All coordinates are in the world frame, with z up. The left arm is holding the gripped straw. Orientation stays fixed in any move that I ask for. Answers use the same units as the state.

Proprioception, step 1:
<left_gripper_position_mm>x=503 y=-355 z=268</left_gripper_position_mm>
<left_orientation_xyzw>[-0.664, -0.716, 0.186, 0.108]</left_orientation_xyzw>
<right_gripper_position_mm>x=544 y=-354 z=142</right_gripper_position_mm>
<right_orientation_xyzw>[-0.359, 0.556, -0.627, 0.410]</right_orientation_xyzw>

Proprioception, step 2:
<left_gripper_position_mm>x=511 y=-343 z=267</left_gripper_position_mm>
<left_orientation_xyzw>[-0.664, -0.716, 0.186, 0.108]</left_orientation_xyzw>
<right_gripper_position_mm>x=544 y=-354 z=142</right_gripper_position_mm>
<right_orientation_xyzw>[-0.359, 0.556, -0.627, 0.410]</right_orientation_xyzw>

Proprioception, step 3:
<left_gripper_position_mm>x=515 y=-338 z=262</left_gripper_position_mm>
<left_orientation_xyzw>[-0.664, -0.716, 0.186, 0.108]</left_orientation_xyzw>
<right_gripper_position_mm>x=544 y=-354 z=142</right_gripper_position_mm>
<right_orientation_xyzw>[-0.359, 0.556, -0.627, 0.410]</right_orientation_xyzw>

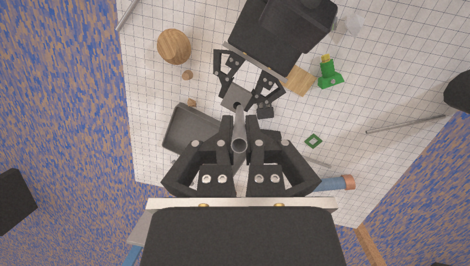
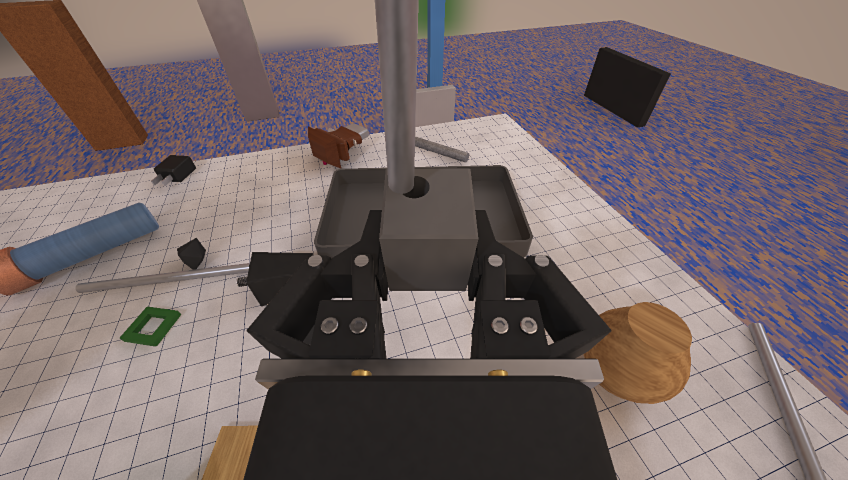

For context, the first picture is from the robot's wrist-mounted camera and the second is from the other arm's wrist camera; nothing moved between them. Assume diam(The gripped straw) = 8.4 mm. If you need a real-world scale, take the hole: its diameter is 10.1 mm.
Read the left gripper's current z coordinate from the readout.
262 mm
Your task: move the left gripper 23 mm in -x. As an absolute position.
x=492 y=-338 z=262
